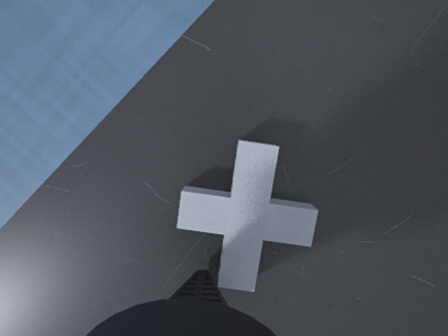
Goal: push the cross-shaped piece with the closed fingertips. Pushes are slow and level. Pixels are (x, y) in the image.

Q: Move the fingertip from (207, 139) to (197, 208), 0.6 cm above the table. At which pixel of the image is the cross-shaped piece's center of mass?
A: (246, 215)

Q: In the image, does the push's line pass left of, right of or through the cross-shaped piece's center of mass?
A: Left of it

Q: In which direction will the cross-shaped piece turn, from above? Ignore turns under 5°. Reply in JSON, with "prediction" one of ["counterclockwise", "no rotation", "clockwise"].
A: {"prediction": "counterclockwise"}
